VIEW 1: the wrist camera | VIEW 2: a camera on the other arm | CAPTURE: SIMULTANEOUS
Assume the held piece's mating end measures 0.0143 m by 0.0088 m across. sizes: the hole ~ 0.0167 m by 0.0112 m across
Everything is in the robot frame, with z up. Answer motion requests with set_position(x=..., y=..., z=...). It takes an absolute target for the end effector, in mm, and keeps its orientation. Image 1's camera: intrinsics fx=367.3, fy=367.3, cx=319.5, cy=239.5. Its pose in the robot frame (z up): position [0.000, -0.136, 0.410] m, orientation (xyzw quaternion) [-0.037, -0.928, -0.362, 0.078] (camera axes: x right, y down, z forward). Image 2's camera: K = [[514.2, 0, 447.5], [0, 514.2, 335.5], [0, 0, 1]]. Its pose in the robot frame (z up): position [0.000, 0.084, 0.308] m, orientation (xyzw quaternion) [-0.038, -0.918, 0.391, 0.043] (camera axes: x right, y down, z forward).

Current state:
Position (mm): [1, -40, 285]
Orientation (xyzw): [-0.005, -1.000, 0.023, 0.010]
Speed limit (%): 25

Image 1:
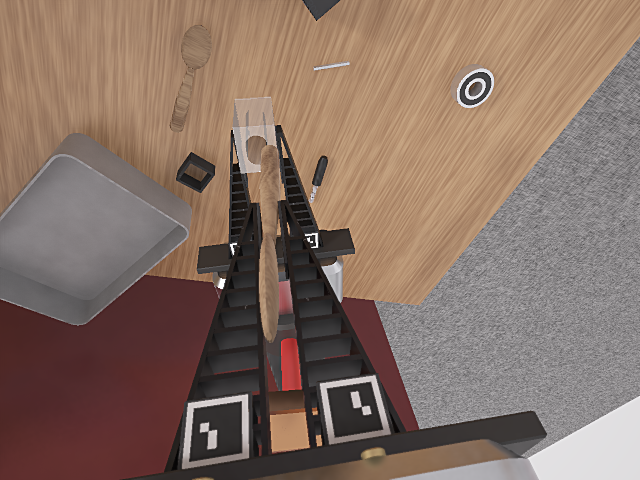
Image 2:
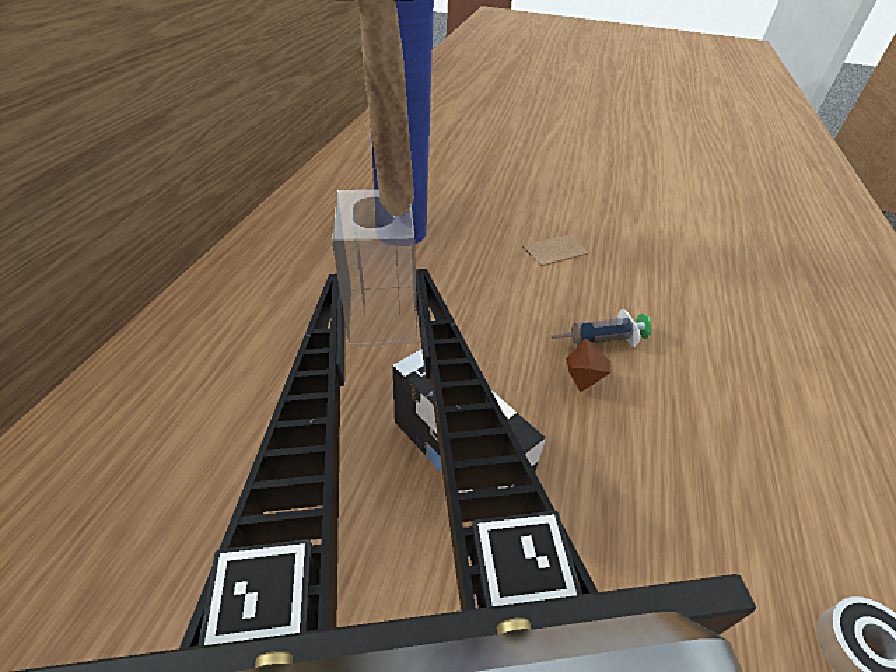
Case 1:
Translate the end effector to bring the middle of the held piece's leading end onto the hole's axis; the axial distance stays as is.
set_position(x=8, y=-42, z=285)
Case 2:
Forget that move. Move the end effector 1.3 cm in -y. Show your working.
Now at [1, -40, 285]
Move by [0, -13, 0]
x: 1 + 0 = 1
y: -40 - 13 = -53
z: 285 + 0 = 285
=> set_position(x=1, y=-53, z=285)
